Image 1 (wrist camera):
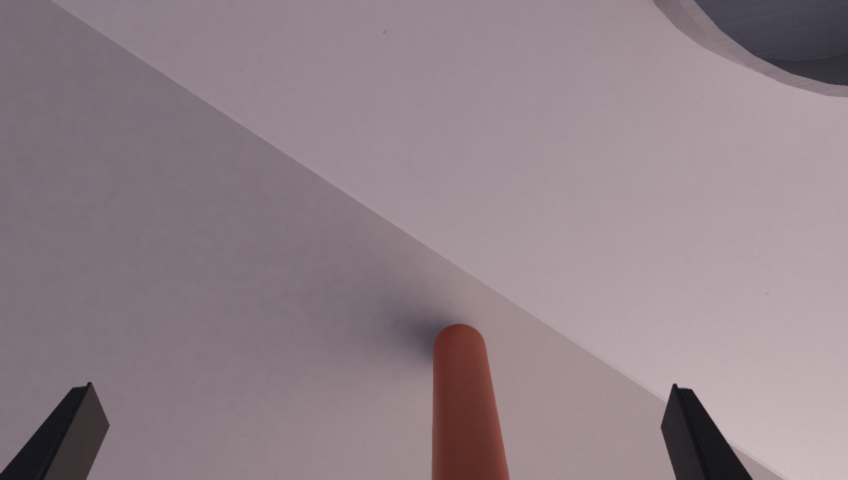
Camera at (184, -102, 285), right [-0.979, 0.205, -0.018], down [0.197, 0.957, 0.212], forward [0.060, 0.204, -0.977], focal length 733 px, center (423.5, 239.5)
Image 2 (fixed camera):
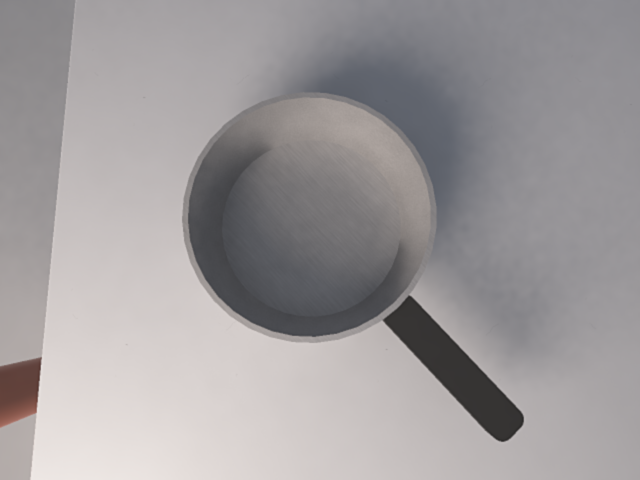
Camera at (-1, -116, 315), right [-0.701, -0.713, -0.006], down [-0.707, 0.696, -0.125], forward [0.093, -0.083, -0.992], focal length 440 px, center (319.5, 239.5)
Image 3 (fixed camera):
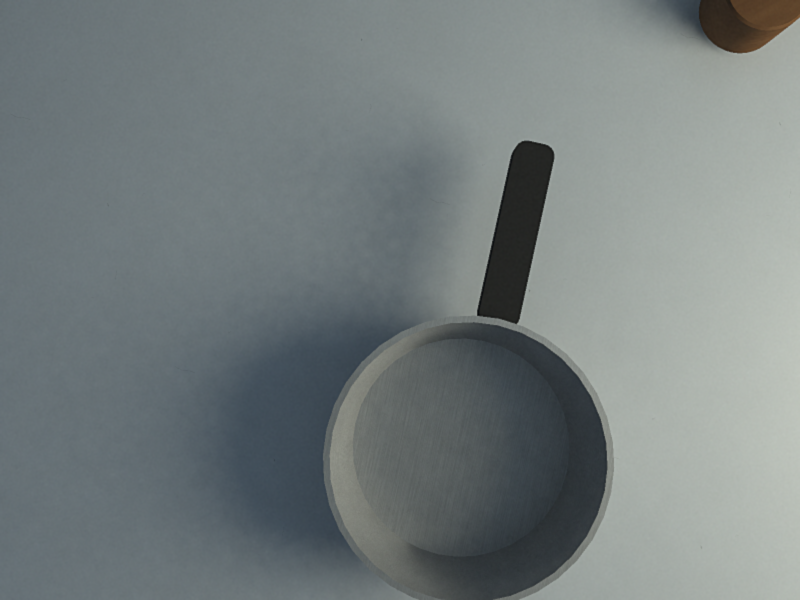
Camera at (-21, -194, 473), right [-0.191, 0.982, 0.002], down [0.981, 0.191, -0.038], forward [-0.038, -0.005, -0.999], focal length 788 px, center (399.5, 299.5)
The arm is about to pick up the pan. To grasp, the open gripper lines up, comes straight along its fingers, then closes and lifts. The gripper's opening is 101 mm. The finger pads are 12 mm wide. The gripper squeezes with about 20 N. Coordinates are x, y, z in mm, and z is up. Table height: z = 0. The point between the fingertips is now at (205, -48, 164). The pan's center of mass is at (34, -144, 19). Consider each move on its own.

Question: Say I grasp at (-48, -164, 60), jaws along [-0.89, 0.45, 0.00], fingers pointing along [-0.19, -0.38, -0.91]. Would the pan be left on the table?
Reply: Yes

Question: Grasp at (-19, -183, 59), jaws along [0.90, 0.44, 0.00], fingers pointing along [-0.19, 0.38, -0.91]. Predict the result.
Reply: The fingers miss it, and close on air.
